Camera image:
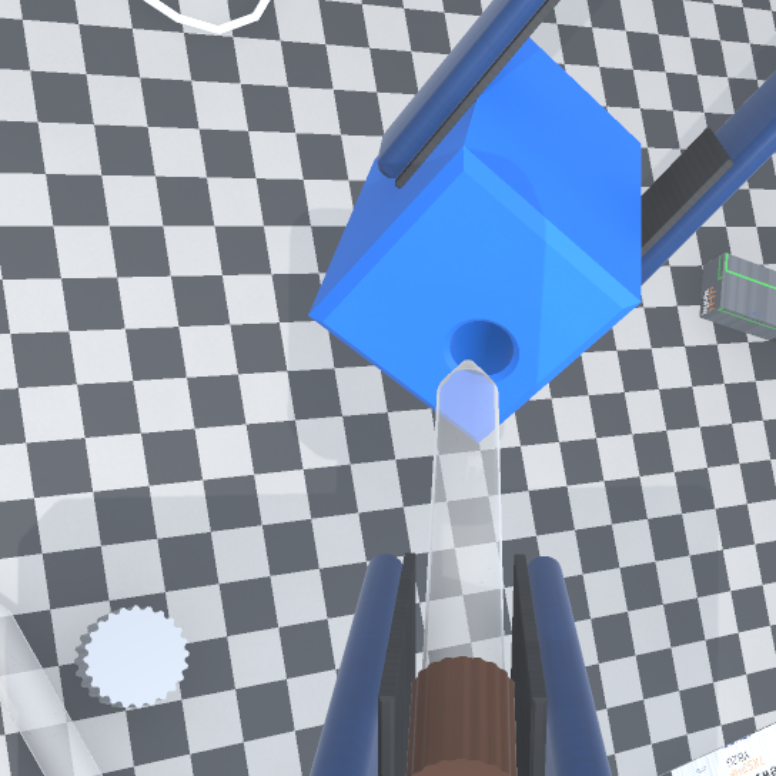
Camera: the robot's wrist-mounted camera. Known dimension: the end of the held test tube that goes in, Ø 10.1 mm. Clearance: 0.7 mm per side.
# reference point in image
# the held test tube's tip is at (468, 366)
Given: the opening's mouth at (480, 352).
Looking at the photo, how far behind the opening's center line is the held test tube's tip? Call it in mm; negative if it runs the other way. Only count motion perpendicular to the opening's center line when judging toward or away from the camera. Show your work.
Tip at (468, 366), opening at (480, 352)
Gap along the axis ≈ 8.5 mm
Pushed straight in, it lands at (473, 339)
Its miss has a component of 11.0 px toward the viewer
Scale that way ≈ 4.79 px/mm
Offset = 11.0 / 4.79 = 2.3 mm
=> -2.3
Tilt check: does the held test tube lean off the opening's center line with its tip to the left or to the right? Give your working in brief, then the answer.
Tip at (468, 366)
50 mm back along its center line: (465, 561)
If it were straight, that would be at (426, 567)
The difference has a component of 36.6 px to the right
At about 7.32 px/mm, that's 36.6 / 7.32 = 5.0 mm
Its tail end leans asin(5.0 / 50) = 6° that way, so its tip points to the left
=> Left
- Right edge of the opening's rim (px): (512, 358)
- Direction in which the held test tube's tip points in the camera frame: [-0.02, -0.63, 0.78]
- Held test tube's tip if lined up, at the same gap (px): (475, 379)
